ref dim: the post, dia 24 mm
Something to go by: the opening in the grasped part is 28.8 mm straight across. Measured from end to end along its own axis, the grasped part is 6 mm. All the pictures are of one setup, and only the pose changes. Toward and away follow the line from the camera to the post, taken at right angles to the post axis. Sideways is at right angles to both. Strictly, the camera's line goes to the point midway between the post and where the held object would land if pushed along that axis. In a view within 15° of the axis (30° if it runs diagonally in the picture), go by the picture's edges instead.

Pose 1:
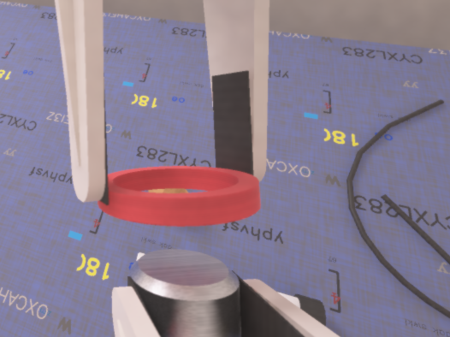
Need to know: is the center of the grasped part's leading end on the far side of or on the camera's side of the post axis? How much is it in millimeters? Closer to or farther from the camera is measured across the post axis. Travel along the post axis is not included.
far side, 2.2 mm
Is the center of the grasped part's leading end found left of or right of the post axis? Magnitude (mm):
left, 1.1 mm
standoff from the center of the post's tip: 14.1 mm

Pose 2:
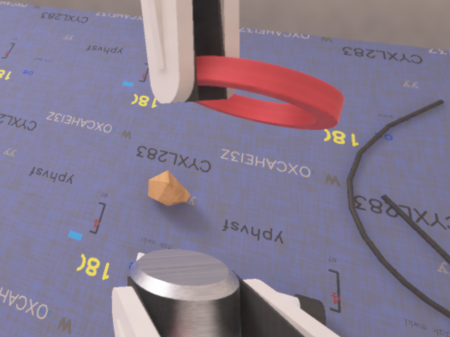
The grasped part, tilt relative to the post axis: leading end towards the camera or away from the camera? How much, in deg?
towards, 12.0°
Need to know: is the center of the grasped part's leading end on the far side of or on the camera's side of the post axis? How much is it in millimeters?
far side, 10.5 mm
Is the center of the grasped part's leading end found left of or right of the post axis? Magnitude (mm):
right, 15.6 mm
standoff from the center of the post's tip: 36.5 mm

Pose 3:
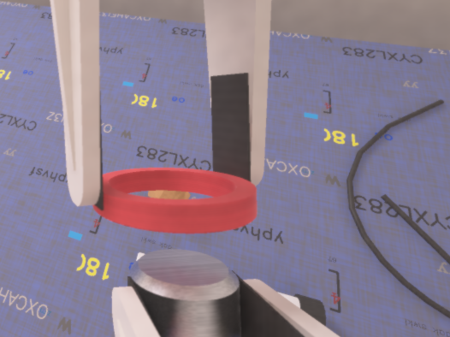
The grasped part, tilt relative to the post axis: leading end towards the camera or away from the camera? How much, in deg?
away, 1.5°
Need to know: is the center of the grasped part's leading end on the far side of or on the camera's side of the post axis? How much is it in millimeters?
far side, 0.9 mm
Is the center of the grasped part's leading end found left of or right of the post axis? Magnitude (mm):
left, 2.2 mm
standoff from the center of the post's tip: 13.5 mm

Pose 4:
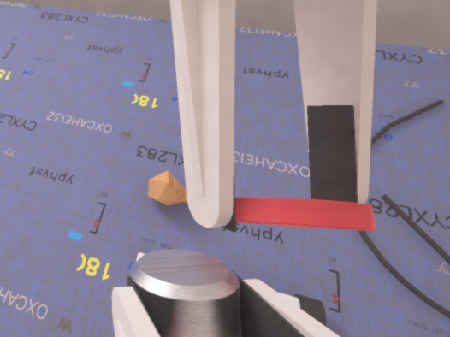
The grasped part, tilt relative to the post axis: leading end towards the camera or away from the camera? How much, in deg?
towards, 16.9°
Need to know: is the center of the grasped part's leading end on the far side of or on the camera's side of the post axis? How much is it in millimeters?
far side, 20.9 mm
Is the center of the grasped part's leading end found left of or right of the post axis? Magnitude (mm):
right, 23.1 mm
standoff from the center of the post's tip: 5.4 mm

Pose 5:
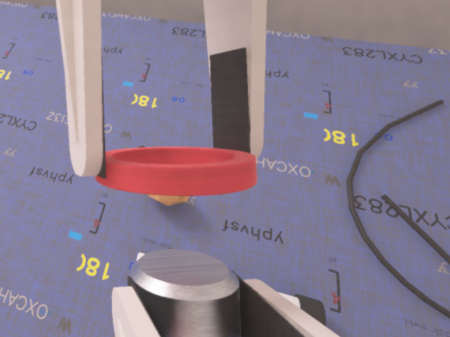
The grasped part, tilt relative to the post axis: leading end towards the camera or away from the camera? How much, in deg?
0.0°
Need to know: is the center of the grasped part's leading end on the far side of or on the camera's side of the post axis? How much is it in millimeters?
far side, 2.4 mm
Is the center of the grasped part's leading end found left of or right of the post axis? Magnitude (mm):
left, 1.6 mm
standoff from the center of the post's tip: 19.8 mm

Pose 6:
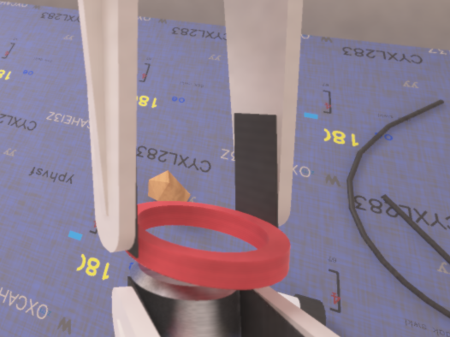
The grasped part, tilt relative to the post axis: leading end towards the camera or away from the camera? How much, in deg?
away, 2.1°
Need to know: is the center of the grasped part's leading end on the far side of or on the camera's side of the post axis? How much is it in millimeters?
far side, 2.8 mm
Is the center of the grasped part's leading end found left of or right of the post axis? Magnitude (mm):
right, 3.8 mm
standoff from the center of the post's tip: 3.3 mm

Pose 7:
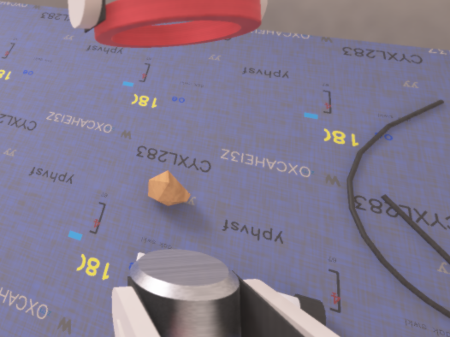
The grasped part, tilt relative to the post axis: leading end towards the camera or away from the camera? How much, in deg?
0.0°
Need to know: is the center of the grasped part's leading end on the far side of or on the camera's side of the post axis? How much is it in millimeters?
0.0 mm
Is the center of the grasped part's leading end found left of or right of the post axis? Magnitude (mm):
0.0 mm
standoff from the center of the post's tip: 53.7 mm
